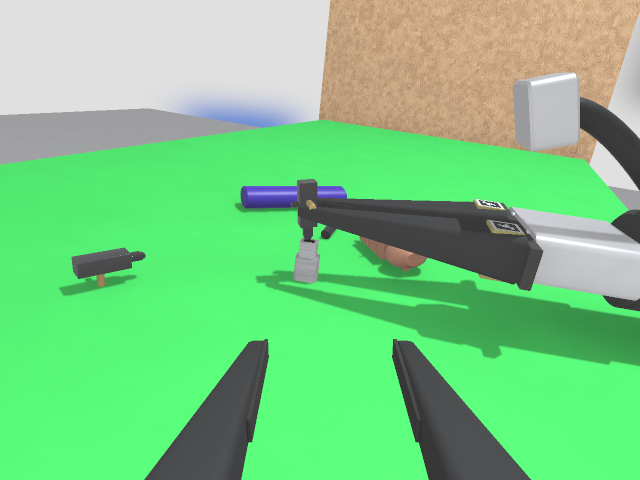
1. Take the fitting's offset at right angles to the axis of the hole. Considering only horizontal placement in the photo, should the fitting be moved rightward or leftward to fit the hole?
It should be moved rightward.

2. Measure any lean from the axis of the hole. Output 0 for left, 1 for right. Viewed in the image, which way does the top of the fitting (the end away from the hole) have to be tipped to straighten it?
1

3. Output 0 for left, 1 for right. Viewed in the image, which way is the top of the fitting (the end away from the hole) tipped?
0

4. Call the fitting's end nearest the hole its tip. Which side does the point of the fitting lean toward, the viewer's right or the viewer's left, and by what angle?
The viewer's right, 6°
